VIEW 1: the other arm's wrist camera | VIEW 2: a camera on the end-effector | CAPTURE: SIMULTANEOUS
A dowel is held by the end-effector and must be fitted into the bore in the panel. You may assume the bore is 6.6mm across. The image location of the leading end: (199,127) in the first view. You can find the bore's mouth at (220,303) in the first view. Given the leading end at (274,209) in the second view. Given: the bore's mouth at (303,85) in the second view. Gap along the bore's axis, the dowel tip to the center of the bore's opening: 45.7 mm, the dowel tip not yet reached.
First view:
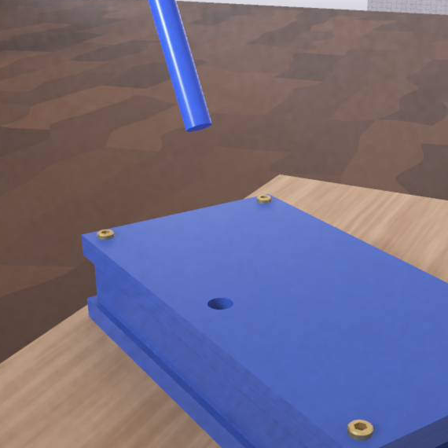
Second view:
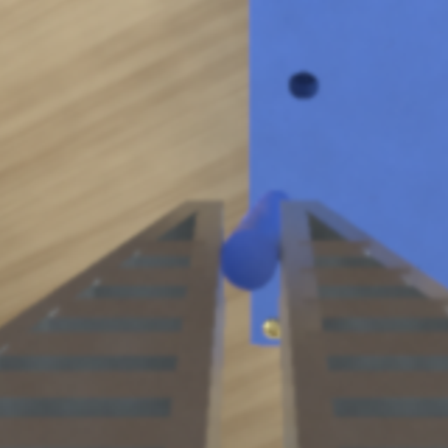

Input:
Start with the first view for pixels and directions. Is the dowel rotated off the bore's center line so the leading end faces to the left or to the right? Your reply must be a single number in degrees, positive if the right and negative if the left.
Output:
15

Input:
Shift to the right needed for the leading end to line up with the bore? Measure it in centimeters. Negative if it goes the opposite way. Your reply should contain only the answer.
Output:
0.42

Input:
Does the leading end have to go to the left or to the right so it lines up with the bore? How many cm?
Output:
right, 0.42 cm

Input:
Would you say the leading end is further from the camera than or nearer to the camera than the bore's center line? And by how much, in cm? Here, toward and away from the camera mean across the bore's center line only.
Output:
0.00 cm

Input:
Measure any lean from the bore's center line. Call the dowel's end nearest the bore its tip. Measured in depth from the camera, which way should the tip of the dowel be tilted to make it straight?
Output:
Away from the camera

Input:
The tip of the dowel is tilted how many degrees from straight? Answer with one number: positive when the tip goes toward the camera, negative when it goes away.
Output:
+26°
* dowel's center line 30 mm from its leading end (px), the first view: (163,3)
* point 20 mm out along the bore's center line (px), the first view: (219,230)
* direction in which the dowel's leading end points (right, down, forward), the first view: [0.28, 0.96, -0.03]
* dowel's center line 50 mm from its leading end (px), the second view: (252,252)
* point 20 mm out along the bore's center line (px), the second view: (301,137)
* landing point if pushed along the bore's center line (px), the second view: (286,76)
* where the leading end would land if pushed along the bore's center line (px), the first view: (203,304)

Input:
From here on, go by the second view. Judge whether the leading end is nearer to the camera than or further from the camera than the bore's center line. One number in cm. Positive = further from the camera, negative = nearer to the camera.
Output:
-0.19
